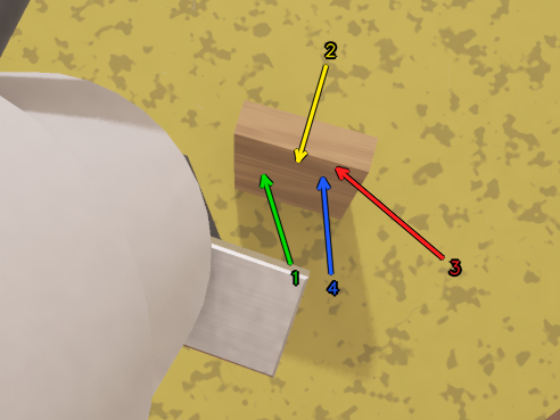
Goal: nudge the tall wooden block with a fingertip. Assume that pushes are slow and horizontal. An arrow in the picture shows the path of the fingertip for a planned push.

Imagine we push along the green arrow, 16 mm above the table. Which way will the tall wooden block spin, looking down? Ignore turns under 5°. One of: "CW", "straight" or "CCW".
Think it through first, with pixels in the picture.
The push goes from [290, 263] to [263, 176].
In the picture, it goes mostly up.
The center of mass is at [297, 166]. Projected to the push's height, it's at [293, 182].
The push's line passes left of the center of mass.
Pushing up, left of the center of mass, turns it clockwise.
Answer: CW
